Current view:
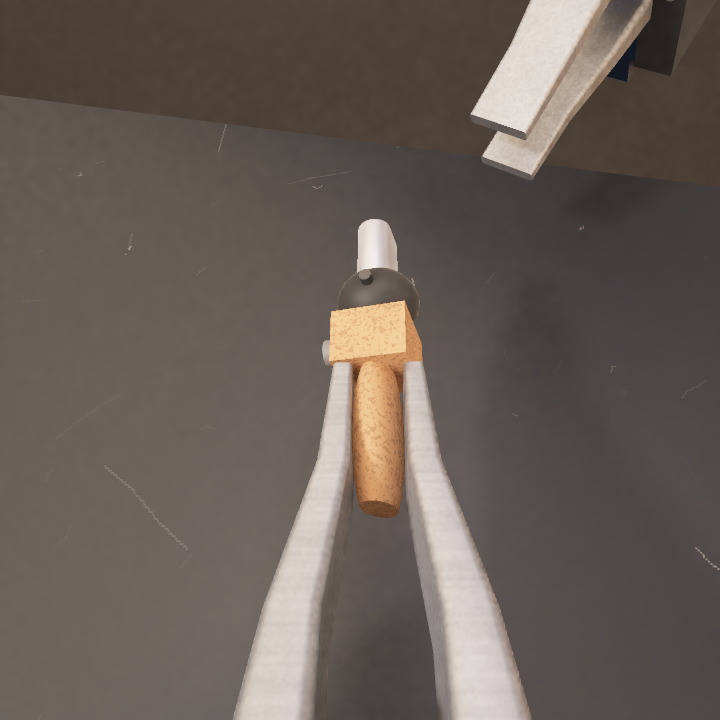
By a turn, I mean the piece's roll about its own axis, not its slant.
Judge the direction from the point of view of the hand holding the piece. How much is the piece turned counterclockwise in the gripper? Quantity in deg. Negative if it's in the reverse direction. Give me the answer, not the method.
14
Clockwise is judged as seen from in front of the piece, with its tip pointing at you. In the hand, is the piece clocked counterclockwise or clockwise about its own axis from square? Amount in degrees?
14° clockwise
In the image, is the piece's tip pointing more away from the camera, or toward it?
Away
